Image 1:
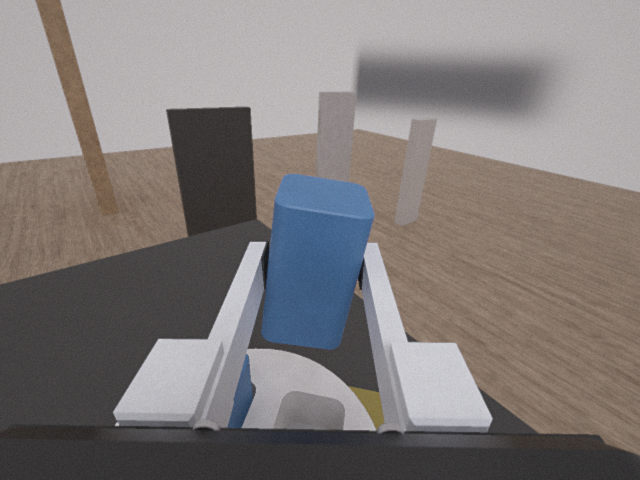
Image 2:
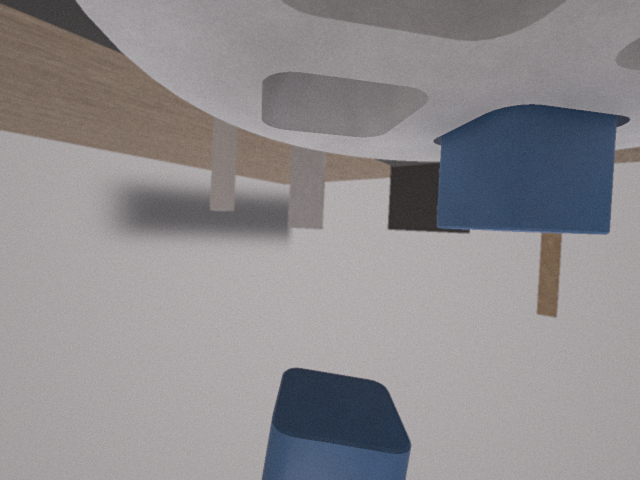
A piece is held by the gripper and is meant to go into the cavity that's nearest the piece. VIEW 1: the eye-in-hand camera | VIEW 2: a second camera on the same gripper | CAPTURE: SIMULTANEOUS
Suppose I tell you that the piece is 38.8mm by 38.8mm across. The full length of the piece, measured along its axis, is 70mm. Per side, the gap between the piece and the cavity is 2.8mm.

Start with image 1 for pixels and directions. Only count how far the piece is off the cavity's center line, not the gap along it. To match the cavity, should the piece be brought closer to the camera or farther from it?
Closer

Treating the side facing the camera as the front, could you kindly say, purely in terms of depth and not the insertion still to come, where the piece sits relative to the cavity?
Behind it

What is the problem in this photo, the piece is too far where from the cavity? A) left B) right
A

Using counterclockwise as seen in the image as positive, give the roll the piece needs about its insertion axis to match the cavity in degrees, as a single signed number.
-10

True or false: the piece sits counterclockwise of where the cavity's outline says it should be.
True.

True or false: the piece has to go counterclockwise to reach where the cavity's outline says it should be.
False.

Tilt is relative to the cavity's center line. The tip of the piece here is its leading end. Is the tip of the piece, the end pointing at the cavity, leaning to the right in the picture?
No
